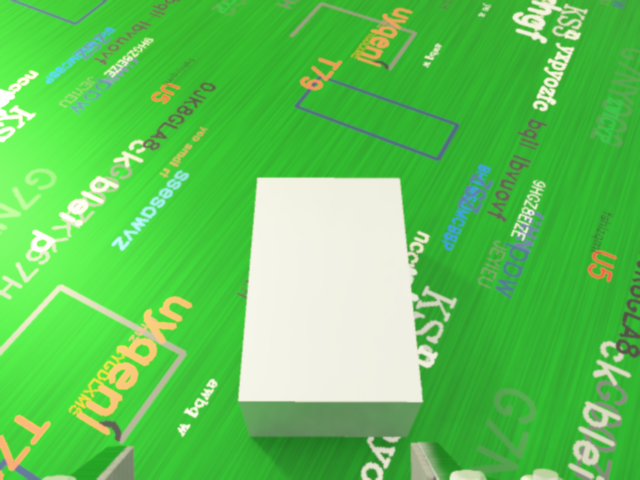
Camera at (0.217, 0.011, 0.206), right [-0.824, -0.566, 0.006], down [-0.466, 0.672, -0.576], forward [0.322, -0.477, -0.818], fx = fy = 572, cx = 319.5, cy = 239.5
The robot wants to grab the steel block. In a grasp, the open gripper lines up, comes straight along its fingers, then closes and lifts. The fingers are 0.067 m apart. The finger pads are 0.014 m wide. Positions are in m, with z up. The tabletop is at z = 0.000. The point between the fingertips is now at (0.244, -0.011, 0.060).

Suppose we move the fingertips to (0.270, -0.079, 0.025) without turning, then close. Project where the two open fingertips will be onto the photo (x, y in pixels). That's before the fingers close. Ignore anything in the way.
(243, 291) and (427, 290)

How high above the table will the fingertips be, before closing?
0.025 m

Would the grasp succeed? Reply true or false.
true
